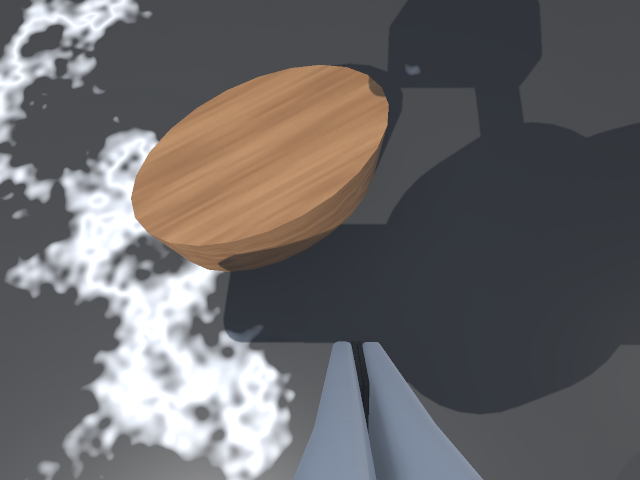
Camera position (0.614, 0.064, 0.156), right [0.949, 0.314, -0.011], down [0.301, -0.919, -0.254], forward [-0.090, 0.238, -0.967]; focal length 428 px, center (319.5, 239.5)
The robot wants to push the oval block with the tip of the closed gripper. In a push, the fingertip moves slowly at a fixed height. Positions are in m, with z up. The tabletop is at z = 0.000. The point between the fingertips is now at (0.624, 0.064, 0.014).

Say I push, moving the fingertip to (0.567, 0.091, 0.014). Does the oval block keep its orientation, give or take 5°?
No.
